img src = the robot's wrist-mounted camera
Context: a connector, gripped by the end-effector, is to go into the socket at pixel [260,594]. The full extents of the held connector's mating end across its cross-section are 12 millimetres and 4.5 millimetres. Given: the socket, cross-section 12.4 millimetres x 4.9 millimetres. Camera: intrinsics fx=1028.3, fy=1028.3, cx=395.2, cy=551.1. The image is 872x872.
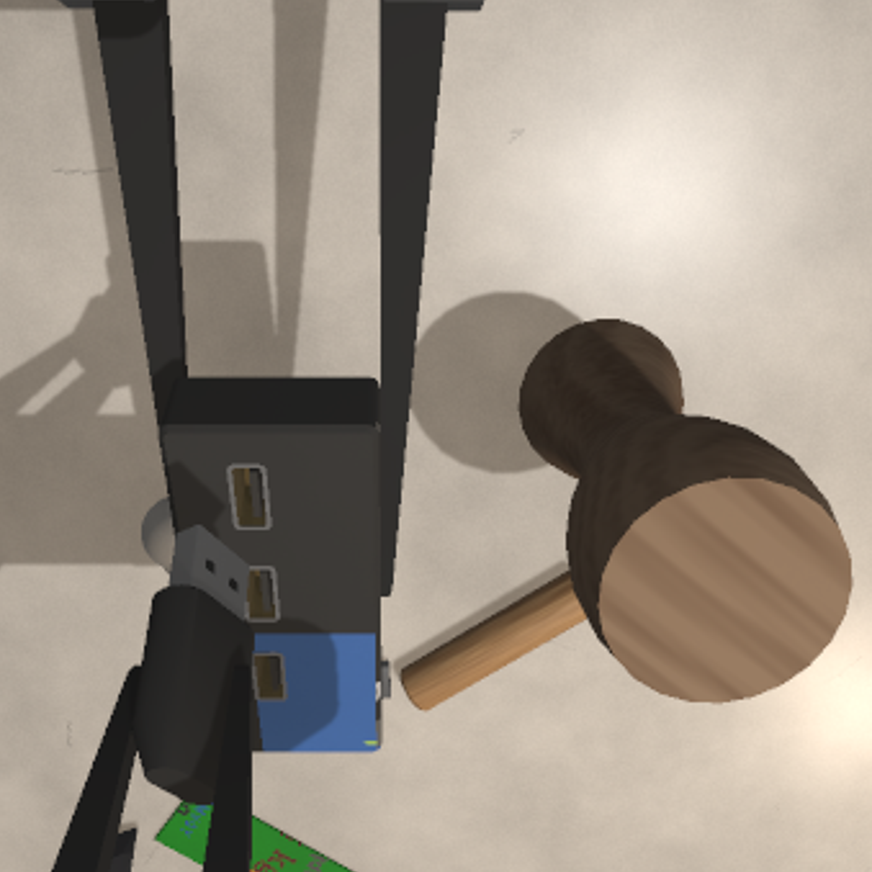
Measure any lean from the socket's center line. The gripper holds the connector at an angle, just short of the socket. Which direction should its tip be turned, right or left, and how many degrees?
Right, 2.6 degrees
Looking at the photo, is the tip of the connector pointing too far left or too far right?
It's pointing too far left.
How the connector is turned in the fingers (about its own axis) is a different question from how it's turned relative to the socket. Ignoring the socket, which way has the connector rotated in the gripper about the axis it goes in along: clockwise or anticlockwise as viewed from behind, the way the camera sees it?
anticlockwise
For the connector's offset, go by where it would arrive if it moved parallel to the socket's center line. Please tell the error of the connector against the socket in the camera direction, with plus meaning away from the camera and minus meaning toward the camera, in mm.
-28.6 mm
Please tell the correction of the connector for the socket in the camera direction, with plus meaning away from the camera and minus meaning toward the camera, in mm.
+28.6 mm
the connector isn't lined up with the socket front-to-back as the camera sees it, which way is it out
forward, toward the camera
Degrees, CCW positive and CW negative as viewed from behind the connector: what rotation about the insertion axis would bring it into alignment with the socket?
-31.6°
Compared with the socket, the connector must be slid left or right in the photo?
Right
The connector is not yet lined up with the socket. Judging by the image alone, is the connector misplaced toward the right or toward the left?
Toward the left
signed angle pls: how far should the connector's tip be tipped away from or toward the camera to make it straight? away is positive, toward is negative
+11.3°
